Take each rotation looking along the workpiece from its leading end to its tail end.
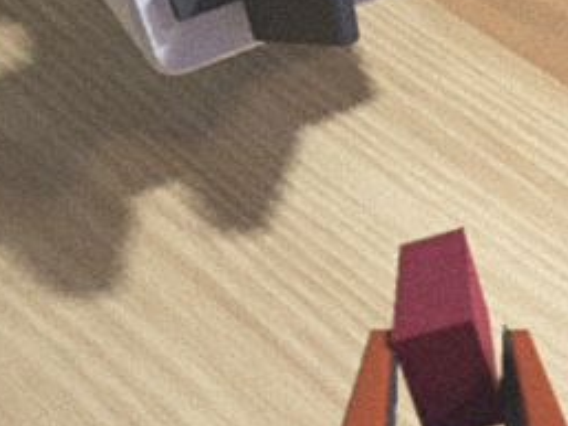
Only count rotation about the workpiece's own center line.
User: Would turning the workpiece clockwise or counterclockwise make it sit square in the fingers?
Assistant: counterclockwise
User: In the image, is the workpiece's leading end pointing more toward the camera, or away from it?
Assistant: away
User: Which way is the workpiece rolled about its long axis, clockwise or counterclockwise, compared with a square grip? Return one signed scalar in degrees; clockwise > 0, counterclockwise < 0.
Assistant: 17
